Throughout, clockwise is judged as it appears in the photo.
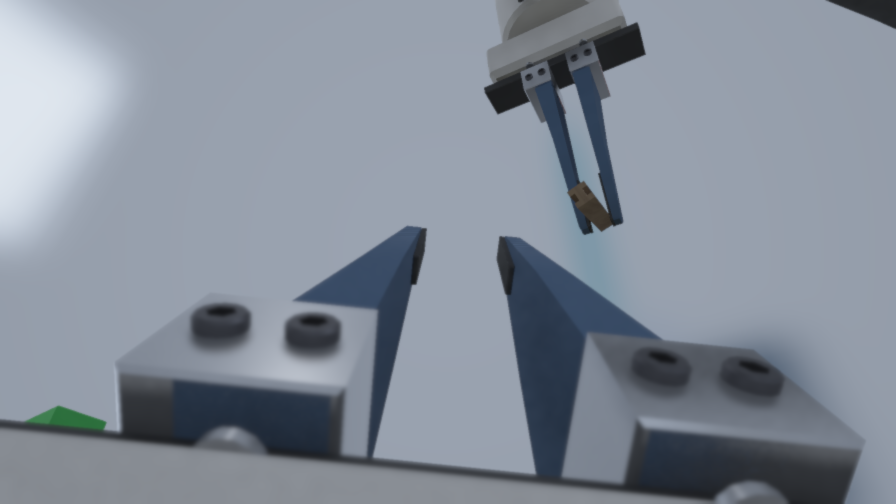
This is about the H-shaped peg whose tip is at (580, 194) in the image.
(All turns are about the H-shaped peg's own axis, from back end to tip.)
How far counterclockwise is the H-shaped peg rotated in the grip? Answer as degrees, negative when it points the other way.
17
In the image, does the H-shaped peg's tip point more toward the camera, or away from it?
toward
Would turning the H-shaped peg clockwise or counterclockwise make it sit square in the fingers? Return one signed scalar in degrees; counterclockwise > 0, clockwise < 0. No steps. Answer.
-17
